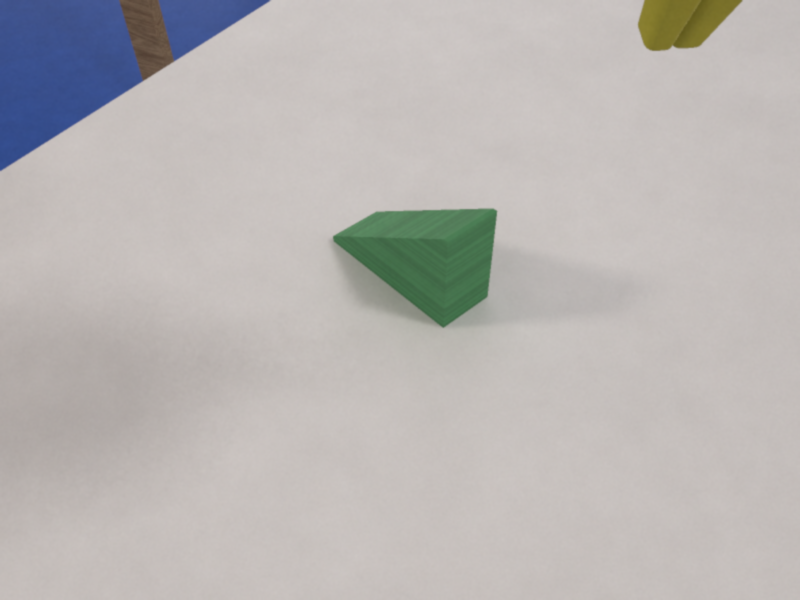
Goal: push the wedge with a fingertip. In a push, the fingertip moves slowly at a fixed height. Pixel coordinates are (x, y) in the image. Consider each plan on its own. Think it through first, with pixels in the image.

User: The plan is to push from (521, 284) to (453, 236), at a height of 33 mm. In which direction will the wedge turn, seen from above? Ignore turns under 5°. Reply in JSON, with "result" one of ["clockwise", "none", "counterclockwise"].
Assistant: Center of mass: (424, 253)
The line of the push goes through the center of mass.
That leaves almost no lever to turn it.
Answer: {"result": "none"}

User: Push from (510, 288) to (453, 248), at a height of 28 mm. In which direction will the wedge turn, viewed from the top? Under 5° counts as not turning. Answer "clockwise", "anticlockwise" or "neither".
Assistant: Center of mass: (424, 253)
The line of the push goes through the center of mass.
That leaves almost no lever to turn it.
Answer: neither

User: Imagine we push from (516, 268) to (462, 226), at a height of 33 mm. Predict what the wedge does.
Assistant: Center of mass: (424, 253)
Looking along the push, its line passes 8 mm right of the center of mass.
Pushing on the right turns it counterclockwise.
Answer: It slides, and turns counterclockwise by about 5° (seen from above).
